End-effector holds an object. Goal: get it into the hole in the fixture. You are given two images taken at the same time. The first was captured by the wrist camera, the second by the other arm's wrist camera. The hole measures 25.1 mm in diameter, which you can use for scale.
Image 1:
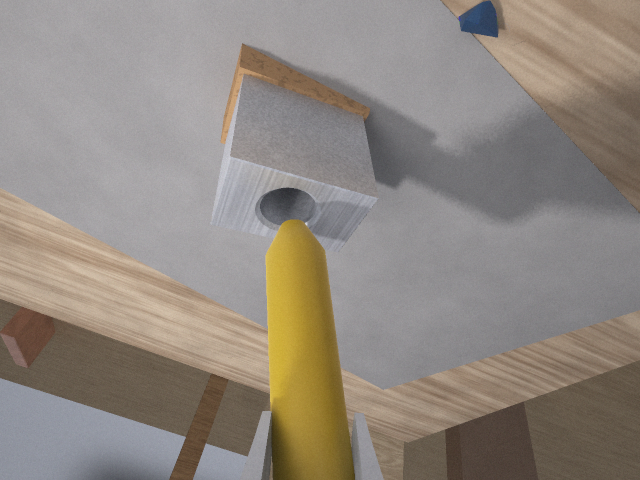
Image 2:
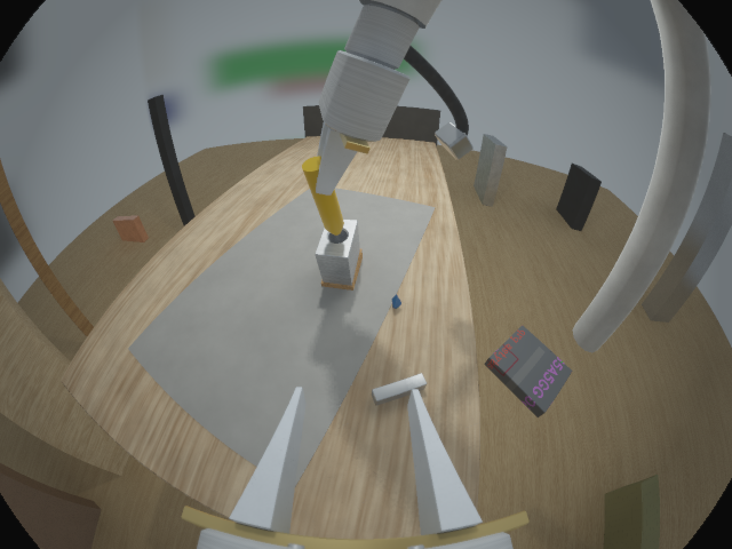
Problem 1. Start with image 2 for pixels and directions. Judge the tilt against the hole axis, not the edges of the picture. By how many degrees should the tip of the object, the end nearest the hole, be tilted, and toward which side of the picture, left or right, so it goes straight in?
6° to the left
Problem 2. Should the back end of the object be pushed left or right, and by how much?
Right, 6°
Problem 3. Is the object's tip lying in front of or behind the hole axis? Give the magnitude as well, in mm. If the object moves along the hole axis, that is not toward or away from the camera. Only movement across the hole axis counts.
2.2 mm in front
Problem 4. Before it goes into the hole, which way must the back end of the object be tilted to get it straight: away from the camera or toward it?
The back end must be tilted 4° away from the camera.
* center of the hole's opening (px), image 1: (288, 211)
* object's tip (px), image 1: (293, 226)
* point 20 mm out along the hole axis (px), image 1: (287, 247)
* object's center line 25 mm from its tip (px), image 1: (297, 278)
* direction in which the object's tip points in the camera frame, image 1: [-0.11, -0.84, 0.53]
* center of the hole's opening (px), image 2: (337, 235)
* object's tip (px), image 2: (336, 231)
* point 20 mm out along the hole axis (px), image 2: (335, 224)
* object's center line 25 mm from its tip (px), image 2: (332, 218)
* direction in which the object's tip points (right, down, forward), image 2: [0.13, 0.48, 0.87]
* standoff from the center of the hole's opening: 8.4 mm
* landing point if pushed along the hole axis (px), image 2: (337, 236)
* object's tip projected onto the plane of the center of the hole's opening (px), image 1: (293, 212)
